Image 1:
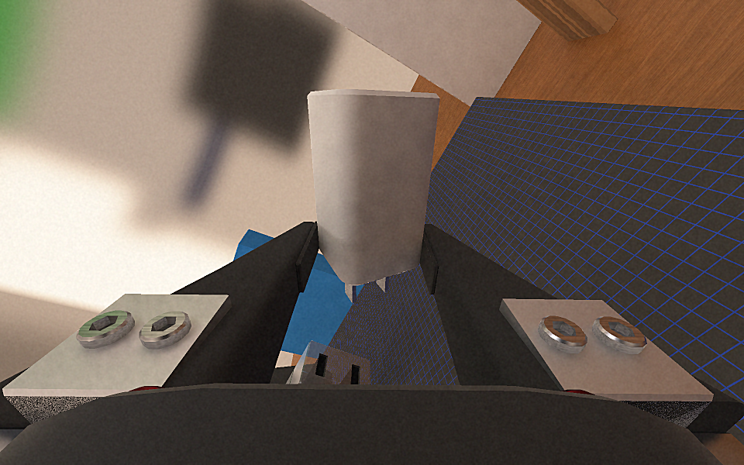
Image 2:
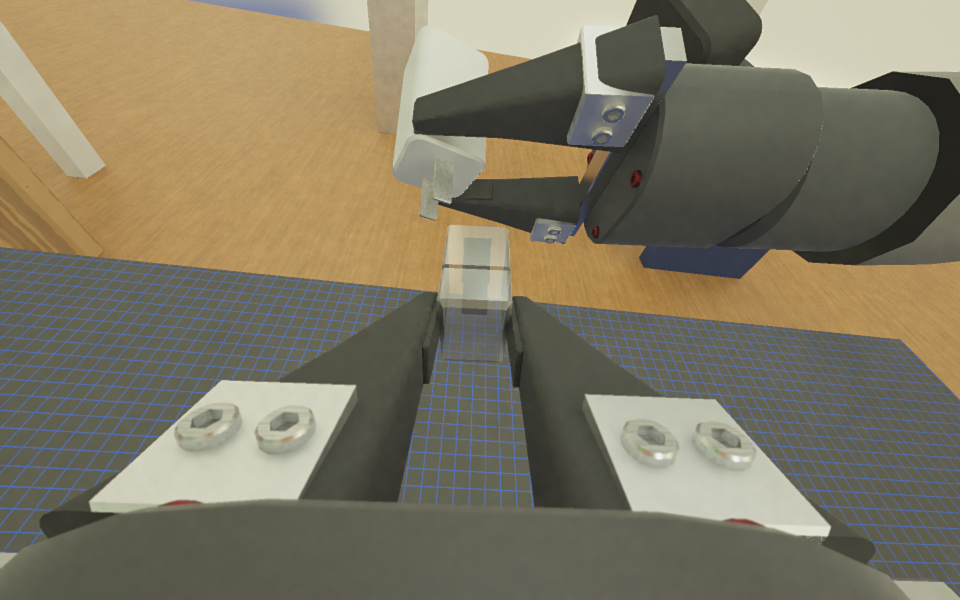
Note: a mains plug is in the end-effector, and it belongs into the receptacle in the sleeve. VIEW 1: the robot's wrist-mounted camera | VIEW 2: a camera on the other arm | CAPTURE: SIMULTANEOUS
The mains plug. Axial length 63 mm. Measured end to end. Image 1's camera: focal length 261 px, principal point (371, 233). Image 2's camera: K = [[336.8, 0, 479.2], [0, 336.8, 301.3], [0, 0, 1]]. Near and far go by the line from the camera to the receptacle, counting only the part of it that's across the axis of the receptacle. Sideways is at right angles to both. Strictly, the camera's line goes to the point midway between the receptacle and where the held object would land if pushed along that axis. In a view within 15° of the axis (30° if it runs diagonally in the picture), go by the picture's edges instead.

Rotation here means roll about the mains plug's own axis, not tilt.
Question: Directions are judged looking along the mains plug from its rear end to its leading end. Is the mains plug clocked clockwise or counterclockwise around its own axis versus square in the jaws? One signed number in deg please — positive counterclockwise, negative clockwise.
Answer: 27
